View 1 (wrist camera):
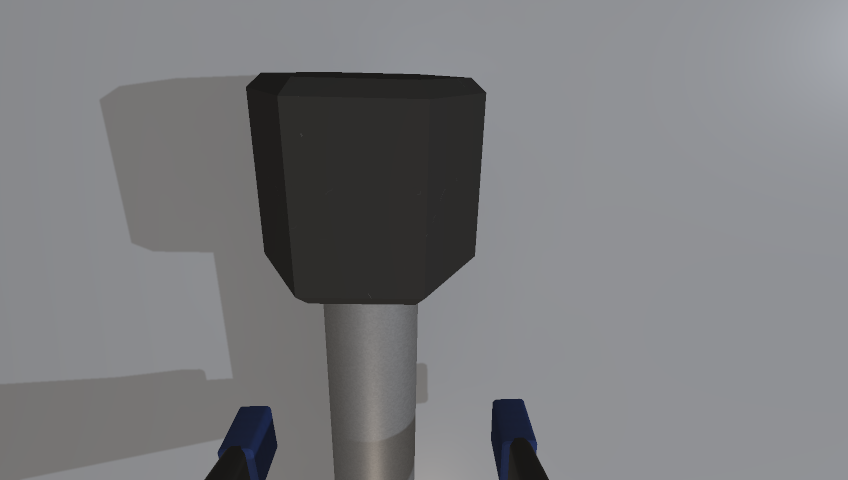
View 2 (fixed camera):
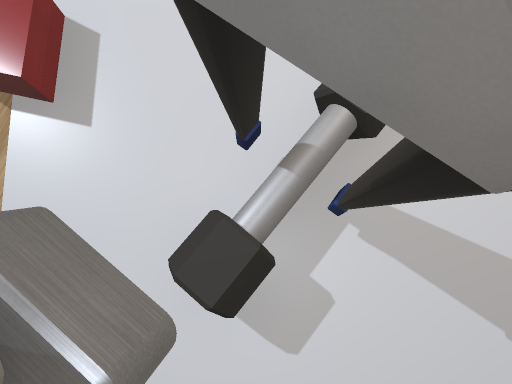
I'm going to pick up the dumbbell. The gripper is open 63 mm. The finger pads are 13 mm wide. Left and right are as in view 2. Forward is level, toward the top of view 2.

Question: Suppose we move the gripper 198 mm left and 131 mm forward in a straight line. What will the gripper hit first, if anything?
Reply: The dumbbell
